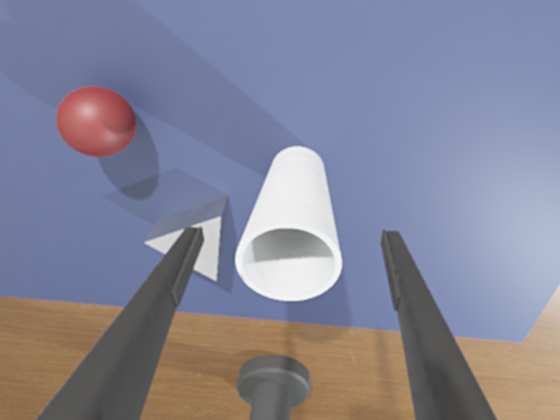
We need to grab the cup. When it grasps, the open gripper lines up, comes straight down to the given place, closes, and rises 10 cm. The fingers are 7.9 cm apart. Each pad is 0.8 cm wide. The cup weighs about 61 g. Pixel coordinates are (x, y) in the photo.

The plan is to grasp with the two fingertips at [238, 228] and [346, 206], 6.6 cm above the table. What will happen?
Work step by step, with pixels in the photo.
Way in: clear.
The fingers overlap it by 4.6 cm from their tips.
Width at the pads: 6.0 cm
Once gripped, the pads press on it about 5° from head-on.
Weight: about 61 g
Center of mass: [294, 208], 0.1 cm horizontally from the middle of where it's gripped
The pads can hold that.
Answer: It's held firmly, and lifts cleanly.
